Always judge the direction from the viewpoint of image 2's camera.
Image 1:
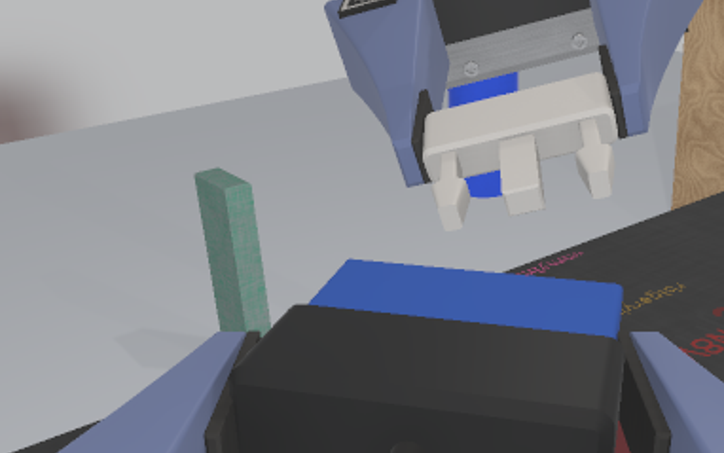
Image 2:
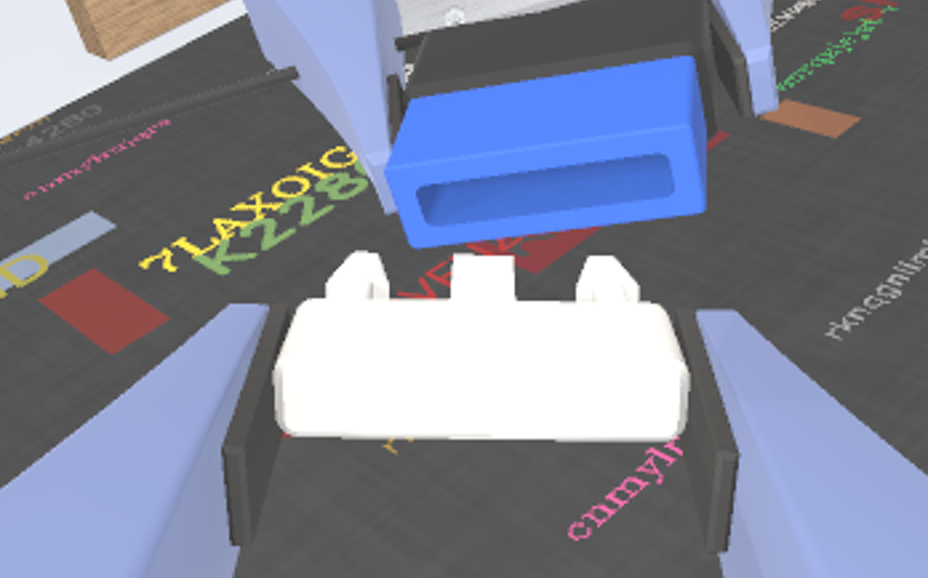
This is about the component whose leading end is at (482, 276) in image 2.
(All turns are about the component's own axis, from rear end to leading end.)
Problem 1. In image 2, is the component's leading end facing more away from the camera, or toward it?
away
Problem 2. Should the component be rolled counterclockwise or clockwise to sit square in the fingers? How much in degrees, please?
0°
